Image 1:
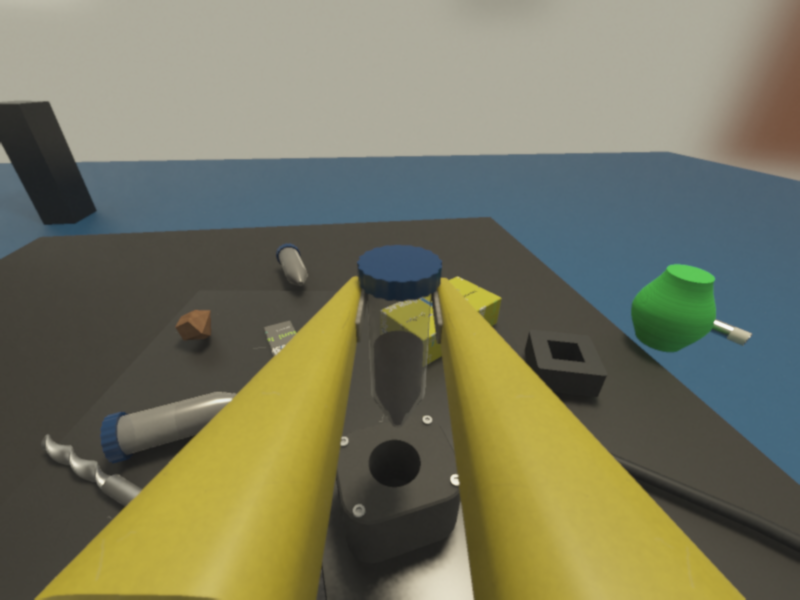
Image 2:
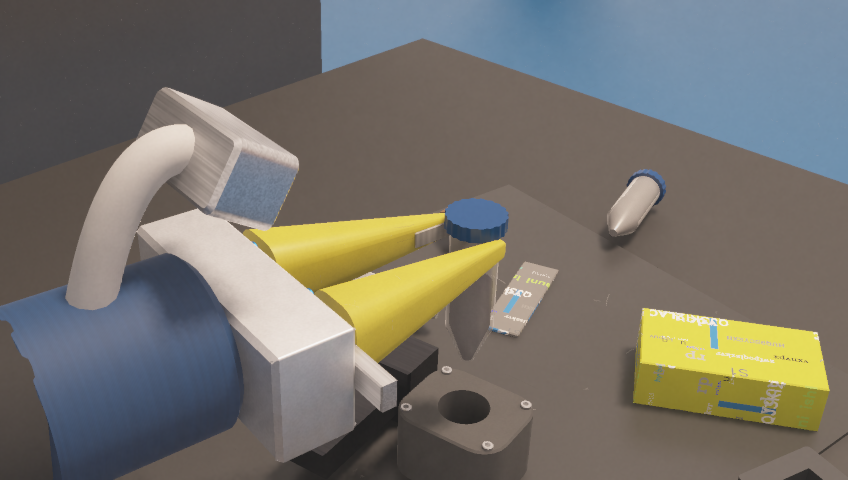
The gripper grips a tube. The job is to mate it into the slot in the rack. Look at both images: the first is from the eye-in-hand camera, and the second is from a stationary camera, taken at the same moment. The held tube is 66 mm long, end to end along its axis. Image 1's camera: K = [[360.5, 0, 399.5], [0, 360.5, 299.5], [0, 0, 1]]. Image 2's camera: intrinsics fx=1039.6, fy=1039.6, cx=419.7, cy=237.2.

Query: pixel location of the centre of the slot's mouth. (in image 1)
(394, 462)

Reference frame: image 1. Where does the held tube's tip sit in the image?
(397, 422)

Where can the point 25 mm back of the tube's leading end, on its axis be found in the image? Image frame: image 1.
(398, 372)

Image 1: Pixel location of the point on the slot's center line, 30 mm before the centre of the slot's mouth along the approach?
(395, 411)

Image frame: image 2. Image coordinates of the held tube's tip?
(466, 359)

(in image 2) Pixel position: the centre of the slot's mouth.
(464, 406)

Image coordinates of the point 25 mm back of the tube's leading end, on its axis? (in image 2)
(470, 306)

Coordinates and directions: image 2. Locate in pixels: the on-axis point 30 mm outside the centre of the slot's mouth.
(468, 347)

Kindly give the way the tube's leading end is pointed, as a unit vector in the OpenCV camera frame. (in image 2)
[-0.03, 0.86, 0.51]

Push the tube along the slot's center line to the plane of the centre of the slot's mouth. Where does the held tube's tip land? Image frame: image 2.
(463, 409)

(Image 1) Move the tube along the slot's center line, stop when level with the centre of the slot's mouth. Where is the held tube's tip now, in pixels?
(396, 464)
